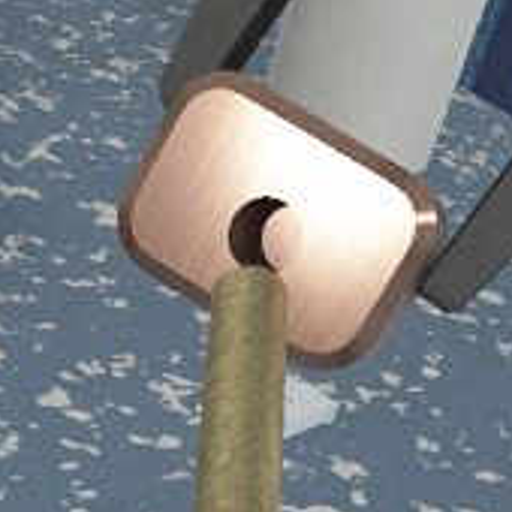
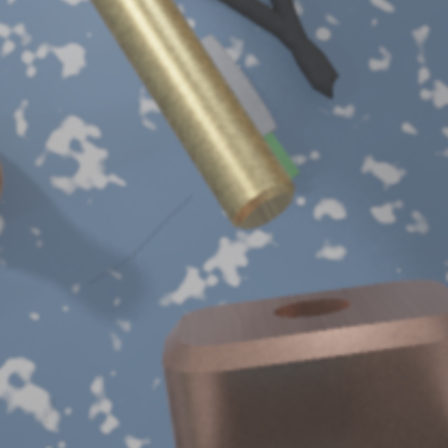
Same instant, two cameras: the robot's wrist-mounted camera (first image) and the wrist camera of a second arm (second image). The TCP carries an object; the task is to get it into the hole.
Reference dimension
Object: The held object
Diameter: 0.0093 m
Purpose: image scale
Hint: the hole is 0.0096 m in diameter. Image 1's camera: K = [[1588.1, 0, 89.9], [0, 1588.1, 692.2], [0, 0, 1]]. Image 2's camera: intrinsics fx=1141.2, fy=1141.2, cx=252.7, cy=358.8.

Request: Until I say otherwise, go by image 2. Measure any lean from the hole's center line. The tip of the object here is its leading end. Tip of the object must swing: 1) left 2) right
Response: 1

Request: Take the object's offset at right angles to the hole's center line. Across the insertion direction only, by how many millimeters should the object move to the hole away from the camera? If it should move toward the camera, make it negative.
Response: -5.6 mm

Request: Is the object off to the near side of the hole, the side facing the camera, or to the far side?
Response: far

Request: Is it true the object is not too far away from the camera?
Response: No

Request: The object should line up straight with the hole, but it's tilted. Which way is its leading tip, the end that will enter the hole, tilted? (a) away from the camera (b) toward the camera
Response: b

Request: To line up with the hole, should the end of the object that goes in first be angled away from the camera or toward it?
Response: away

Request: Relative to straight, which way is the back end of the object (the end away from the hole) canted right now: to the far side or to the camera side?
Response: Far side

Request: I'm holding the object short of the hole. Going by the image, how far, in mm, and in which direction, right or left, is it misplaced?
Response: 4.0 mm, left

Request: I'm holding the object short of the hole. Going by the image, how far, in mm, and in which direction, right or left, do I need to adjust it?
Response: 4.0 mm, right

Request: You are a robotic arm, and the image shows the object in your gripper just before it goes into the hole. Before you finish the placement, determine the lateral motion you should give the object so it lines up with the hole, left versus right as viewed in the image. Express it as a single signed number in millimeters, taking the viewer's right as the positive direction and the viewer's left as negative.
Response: +4.0 mm
